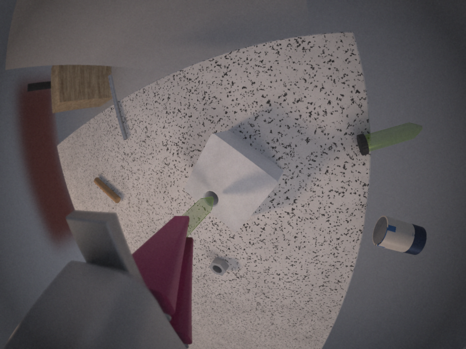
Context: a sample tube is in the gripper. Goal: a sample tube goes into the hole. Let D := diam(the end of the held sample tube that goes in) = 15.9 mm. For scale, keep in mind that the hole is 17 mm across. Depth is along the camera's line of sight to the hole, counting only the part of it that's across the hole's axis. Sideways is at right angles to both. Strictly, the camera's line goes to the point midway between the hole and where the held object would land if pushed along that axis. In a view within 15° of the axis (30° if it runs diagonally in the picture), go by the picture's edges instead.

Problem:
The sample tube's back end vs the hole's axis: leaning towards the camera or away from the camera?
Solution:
Away
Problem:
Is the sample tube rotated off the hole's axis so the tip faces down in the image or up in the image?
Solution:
Up
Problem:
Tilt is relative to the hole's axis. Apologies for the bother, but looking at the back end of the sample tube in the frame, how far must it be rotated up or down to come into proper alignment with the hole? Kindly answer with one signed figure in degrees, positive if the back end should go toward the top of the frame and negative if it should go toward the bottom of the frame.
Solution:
+4°
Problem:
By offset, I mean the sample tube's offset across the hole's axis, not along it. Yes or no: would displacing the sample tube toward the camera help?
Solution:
No
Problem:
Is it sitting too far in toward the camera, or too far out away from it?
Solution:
Too far in toward the camera
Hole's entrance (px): (210, 198)
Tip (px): (212, 198)
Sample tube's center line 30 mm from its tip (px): (196, 214)
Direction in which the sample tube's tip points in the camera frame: [0.40, -0.39, 0.83]
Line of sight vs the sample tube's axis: 44 deg
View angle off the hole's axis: 40 deg
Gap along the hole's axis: 7.0 mm
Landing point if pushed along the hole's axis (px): (215, 195)
